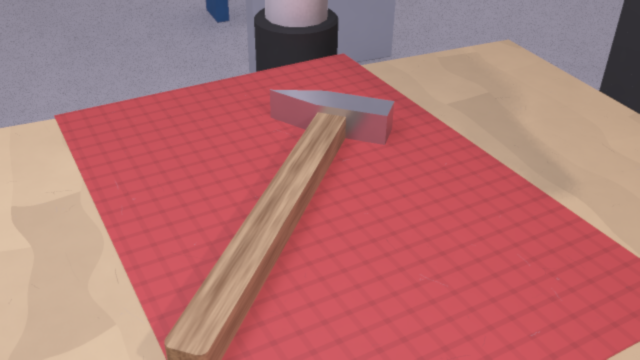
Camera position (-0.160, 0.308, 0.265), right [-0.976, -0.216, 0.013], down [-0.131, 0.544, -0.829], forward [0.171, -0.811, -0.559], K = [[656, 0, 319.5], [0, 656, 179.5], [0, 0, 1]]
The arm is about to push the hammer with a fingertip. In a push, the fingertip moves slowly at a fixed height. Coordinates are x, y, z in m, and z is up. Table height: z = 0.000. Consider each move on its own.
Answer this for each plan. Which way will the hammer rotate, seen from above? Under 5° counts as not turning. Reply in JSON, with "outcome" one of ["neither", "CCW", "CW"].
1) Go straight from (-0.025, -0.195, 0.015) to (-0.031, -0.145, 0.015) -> {"outcome": "CCW"}
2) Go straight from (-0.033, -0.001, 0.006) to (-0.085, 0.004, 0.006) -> {"outcome": "CCW"}
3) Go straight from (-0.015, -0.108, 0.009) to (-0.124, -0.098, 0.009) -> {"outcome": "CCW"}
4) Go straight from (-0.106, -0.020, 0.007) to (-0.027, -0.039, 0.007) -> {"outcome": "CW"}
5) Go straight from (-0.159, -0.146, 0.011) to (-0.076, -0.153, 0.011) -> {"outcome": "CCW"}
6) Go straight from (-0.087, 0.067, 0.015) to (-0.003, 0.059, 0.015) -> {"outcome": "CW"}
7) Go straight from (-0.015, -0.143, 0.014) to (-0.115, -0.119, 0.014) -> {"outcome": "CCW"}
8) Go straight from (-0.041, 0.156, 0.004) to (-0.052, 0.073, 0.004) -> {"outcome": "neither"}
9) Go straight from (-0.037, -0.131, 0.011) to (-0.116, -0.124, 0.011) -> {"outcome": "CCW"}
